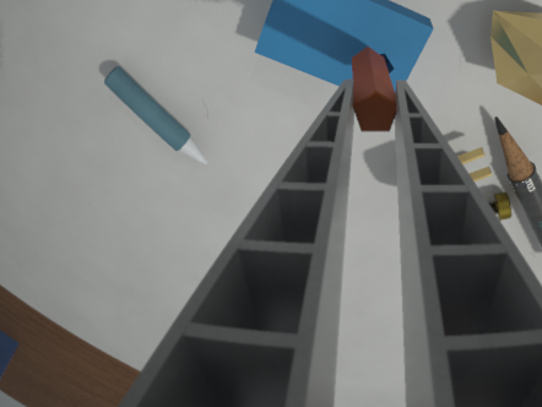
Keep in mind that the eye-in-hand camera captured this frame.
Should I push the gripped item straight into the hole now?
Not yet. Swing the gripped item's back end 3.1 deg left and 9.2 deg to the far side, pivoting on its tip. Roll it 23.2 deg clockwise, as seen from its back end. Shift the gripped item 4.4 mm right and 4.2 mm to the far side. Then push it straight in.
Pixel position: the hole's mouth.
[378, 67]
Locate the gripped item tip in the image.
[367, 62]
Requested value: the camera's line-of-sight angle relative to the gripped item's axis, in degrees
13.1 deg
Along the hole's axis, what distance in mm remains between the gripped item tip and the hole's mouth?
5.3 mm
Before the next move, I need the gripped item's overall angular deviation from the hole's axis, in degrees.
9.7 deg
